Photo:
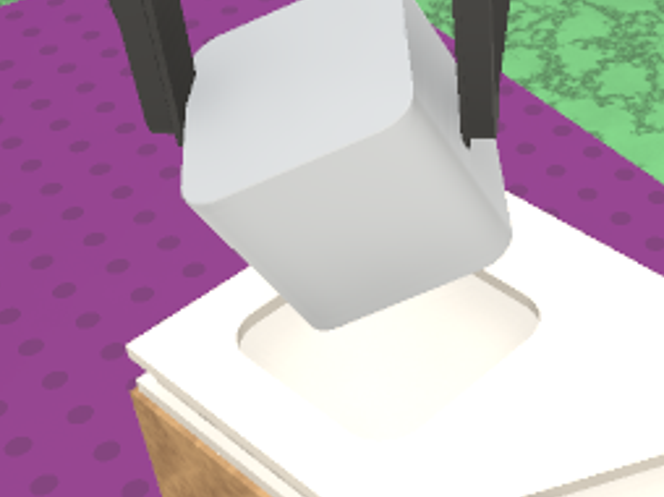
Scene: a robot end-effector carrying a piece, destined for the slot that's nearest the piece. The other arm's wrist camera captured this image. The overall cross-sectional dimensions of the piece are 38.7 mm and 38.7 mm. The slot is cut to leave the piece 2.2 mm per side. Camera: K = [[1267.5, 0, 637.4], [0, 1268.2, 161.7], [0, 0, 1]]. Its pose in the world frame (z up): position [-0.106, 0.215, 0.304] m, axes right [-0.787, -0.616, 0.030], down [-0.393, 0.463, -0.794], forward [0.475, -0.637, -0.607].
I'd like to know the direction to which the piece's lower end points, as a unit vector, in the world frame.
[-0.16, -0.38, -0.91]
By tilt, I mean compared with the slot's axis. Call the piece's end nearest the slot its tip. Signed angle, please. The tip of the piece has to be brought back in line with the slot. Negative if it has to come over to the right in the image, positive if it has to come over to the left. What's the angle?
23°
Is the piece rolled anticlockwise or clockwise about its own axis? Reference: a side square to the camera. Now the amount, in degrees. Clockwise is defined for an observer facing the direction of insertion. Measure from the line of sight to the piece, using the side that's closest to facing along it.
clockwise, 23 degrees
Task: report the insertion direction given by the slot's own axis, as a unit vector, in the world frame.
[0.00, 0.00, -1.00]
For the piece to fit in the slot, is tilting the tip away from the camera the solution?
No
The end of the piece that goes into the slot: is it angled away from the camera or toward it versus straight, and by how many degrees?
Away from the camera, 7°
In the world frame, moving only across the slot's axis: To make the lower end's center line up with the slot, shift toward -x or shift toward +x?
-x
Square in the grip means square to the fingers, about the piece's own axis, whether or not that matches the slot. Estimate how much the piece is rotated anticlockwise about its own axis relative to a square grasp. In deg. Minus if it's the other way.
12
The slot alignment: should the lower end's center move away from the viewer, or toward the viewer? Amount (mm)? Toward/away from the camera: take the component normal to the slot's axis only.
toward, 6 mm
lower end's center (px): (402, 214)
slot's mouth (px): (390, 324)
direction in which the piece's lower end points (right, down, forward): [0.33, 0.61, 0.72]
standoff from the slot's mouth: 20 mm
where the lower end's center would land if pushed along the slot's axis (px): (411, 298)
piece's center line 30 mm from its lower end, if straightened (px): (386, 71)
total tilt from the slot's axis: 24 degrees
